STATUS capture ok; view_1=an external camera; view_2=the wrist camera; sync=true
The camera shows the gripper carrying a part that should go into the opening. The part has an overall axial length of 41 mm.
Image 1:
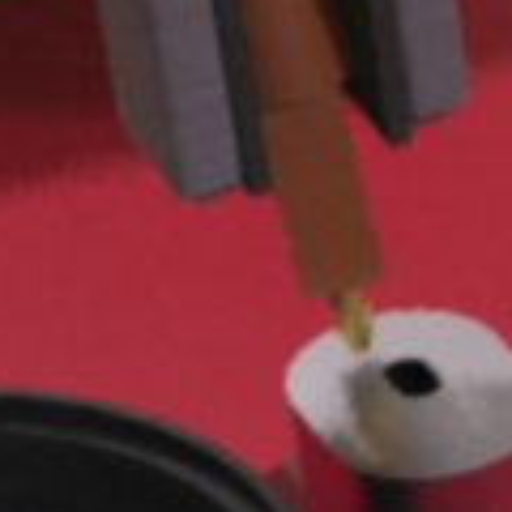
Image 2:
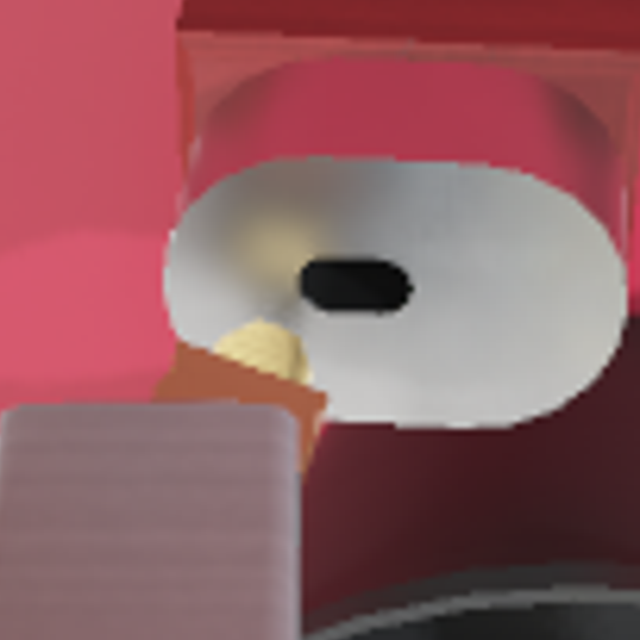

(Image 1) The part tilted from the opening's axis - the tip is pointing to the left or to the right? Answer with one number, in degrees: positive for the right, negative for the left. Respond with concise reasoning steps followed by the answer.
Tip at x=360, y=344
20 mm back along its center line: x=291, y=91
If it were straight, that would be at x=320, y=104
The difference has a component of 26.4 px to the left
At about 14.52 px/mm, that's 26.4 / 14.52 = 1.8 mm
Its tail end leans asin(1.8 / 20) = 5° that way, so its tip points to the right
Final answer: +5
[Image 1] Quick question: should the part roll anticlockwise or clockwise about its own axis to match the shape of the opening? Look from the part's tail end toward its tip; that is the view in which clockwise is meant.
anticlockwise
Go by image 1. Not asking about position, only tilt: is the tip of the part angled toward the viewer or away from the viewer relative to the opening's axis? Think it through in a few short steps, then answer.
If it were straight, the part would be seen about 58° from end-on
It's seen about 67° from end-on
Its tail end leans 67 - 58 = 9° away from the viewer, so its tip points toward the viewer
Final answer: toward
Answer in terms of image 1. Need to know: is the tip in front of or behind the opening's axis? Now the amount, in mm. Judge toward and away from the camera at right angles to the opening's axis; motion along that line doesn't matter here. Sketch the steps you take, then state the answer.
Image 1: tip at x=360, y=344, opening at x=412, y=377
Image 2: tip at x=274, y=338, opening at x=354, y=286
Let g be the gap along the axis, d the offset away from image 1's camera, and s the offset to the right in image 1
s ≈ -3.3 mm
In image 1 it looks 2.9 mm out along the axis: 0.84 g + 0.53 d = 2.9
In image 2 it looks -3.5 mm across the axis (right is positive): -0.98 d + 0.2 s = -3.5
Solving: g = 1.6 mm, d = 2.9 mm
Final answer: behind, 2.9 mm
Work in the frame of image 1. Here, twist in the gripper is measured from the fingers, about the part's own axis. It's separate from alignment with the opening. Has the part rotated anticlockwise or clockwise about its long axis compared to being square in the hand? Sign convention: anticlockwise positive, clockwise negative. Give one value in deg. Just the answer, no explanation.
-14
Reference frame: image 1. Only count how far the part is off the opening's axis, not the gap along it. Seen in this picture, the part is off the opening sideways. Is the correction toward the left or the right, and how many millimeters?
Toward the right, 3.3 mm
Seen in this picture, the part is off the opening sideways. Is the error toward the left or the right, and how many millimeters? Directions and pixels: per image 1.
Toward the left, 3.3 mm
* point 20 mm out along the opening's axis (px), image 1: x=374, y=137
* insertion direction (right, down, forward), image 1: [0.06, 0.86, 0.51]
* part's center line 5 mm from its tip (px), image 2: x=246, y=401
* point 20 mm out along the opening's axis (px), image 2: x=316, y=552
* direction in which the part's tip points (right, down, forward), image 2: [0.25, -0.70, 0.67]
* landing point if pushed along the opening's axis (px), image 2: x=278, y=319
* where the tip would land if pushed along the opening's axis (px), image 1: x=363, y=363
